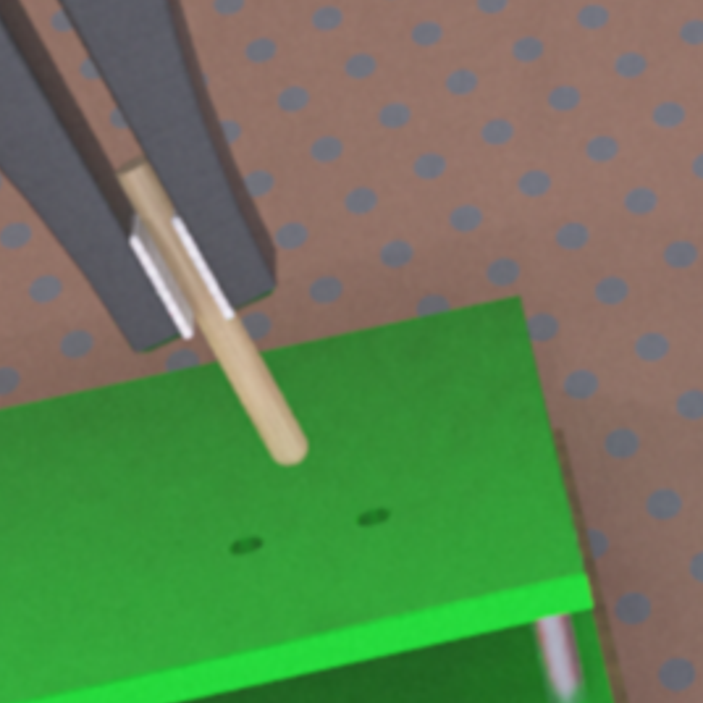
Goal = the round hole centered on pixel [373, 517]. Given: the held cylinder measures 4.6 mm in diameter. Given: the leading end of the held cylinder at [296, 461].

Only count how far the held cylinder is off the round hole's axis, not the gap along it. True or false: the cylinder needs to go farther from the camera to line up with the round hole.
True

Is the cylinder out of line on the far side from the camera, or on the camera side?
On the camera side, 6.2 mm.

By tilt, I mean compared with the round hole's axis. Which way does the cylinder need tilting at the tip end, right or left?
Left

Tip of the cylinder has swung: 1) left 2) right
2

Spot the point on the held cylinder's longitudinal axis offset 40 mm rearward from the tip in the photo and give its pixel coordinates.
[149, 195]

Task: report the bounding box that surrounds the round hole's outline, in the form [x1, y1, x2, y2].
[355, 508, 391, 526]

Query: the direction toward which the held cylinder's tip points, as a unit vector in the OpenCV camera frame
[0.39, 0.83, 0.39]

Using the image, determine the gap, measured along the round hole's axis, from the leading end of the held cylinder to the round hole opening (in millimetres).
13.4 mm

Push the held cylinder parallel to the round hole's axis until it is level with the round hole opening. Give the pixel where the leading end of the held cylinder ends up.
[320, 552]

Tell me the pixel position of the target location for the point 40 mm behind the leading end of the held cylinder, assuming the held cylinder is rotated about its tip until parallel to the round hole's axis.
[222, 170]
